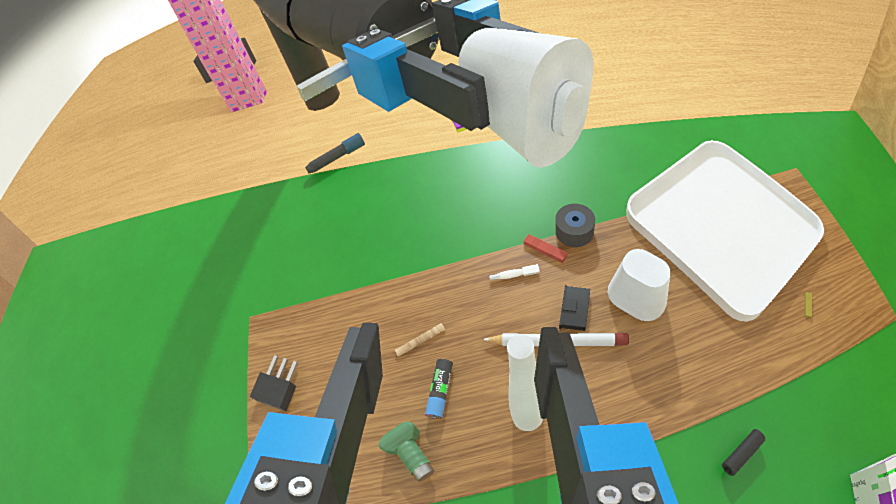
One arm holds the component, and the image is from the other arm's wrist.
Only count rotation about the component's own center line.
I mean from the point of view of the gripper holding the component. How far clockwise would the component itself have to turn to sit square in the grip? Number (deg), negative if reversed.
11

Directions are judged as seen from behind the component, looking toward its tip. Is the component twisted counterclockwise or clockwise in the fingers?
counterclockwise

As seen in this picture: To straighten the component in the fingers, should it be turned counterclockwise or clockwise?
counterclockwise

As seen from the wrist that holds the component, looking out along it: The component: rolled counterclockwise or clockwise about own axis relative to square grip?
counterclockwise
